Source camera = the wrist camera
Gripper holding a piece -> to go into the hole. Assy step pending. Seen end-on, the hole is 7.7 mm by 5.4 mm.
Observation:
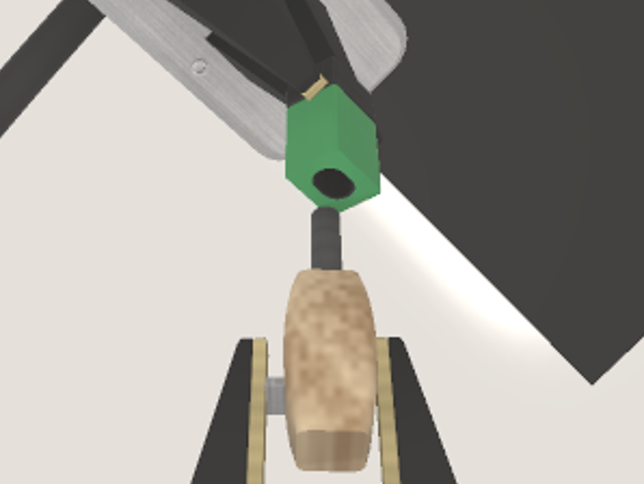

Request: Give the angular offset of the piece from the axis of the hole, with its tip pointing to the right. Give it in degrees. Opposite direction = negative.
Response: 0.0
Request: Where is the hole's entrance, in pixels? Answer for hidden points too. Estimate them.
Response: (333, 184)
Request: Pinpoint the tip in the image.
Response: (325, 219)
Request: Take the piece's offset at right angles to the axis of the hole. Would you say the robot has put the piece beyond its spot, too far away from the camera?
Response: Yes
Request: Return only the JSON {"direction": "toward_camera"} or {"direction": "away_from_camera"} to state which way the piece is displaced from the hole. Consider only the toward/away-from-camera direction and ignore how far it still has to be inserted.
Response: {"direction": "away_from_camera"}
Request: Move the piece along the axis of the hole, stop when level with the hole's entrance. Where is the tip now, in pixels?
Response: (325, 218)
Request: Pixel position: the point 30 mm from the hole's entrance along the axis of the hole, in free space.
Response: (339, 350)
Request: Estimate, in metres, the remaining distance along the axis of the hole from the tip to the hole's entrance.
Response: 0.000 m
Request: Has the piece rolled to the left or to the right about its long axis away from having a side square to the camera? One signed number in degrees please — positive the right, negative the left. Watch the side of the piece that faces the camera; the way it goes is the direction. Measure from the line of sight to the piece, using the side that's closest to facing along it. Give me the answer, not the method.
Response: 2.0
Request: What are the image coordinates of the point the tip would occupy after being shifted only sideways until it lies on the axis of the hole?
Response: (333, 184)
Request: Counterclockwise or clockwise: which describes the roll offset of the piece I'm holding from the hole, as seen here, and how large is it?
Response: Clockwise, 36.6°.
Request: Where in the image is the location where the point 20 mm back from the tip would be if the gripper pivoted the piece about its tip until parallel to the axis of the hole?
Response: (328, 323)
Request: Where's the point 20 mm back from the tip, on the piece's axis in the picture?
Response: (328, 323)
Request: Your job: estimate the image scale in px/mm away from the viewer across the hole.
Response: 4.0
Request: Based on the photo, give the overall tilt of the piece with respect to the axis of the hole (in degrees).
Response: 0.0
